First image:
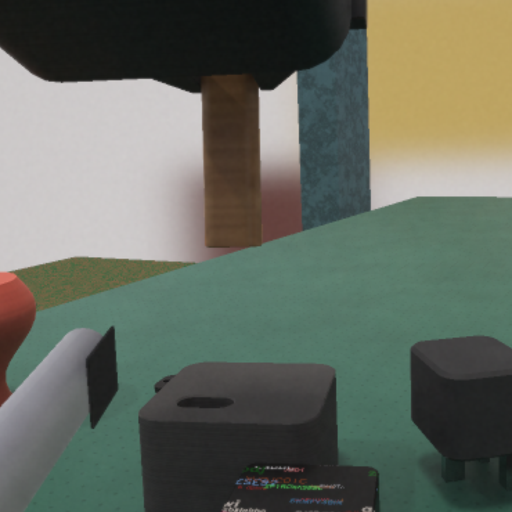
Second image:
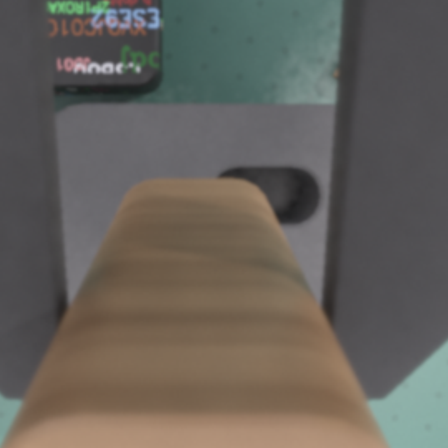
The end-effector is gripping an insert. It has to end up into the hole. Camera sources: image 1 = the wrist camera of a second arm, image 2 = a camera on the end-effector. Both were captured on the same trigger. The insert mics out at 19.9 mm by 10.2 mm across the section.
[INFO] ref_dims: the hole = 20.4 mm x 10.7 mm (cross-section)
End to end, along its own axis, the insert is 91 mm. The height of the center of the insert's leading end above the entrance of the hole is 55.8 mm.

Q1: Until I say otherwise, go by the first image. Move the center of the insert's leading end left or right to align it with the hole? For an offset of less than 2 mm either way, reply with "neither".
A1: Left

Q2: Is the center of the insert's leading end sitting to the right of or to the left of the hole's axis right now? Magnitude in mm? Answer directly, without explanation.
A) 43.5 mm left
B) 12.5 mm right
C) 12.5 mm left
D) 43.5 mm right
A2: B

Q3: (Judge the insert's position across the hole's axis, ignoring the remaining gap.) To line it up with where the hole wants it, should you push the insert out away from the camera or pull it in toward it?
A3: Push out

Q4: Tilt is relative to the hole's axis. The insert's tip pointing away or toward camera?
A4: toward

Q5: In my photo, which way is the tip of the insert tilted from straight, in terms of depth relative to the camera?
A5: Toward the camera

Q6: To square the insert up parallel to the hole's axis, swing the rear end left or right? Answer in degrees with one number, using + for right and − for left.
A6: -1
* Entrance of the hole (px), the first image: (205, 401)
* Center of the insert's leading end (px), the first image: (233, 246)
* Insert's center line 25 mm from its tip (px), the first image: (232, 174)
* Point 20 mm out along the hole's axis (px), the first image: (202, 346)
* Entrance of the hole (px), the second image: (265, 196)
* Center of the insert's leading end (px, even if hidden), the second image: (194, 217)
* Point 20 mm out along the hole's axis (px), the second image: (273, 201)
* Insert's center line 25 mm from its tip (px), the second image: (194, 252)
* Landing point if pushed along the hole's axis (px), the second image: (195, 198)
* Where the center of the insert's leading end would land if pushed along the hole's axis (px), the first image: (241, 401)
